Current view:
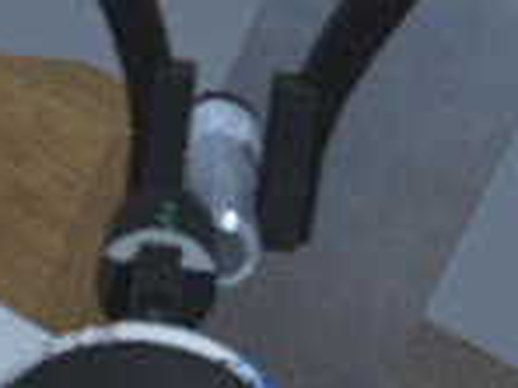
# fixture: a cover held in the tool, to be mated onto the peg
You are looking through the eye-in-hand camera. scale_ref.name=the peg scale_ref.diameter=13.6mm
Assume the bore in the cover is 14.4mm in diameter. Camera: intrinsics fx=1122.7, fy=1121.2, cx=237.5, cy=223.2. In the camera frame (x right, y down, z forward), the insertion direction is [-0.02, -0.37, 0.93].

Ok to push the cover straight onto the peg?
No. Shift the cover 9.4 mm right and 2.4 mm away from the camera. Then slide it straight on.
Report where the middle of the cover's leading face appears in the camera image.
(162, 237)
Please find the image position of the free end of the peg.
(218, 253)
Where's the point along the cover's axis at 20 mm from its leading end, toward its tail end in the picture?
(156, 289)
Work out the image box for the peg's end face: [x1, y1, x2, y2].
[189, 226, 247, 279]
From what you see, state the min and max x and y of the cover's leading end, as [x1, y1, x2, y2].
[106, 185, 217, 287]
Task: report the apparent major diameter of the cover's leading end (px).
111
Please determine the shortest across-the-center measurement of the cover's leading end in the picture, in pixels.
102
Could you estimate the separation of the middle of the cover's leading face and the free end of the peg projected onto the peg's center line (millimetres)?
0.1
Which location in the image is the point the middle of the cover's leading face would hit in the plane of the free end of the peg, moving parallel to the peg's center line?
(162, 237)
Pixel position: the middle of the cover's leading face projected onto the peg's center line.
(218, 253)
